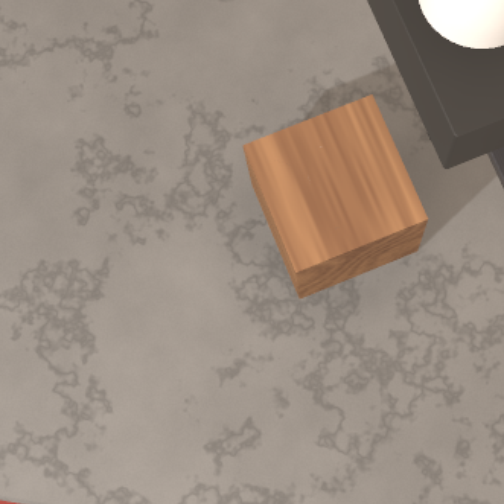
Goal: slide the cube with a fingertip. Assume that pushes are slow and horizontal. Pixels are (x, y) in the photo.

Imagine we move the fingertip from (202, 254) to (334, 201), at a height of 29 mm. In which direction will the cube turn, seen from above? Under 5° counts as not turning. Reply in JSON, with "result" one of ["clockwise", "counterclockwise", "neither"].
{"result": "neither"}
